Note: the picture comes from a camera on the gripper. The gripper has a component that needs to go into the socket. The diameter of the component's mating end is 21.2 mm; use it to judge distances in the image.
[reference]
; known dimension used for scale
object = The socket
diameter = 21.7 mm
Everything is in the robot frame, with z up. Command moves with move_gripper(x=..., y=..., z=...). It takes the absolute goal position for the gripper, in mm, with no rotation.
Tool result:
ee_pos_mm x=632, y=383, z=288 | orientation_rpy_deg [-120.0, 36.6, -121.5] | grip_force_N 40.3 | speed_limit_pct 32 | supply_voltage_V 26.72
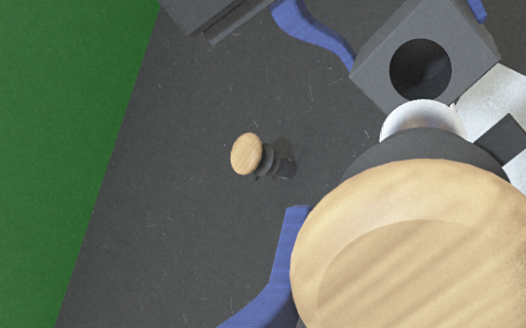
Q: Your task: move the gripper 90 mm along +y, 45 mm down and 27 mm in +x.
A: move_gripper(x=659, y=473, z=243)
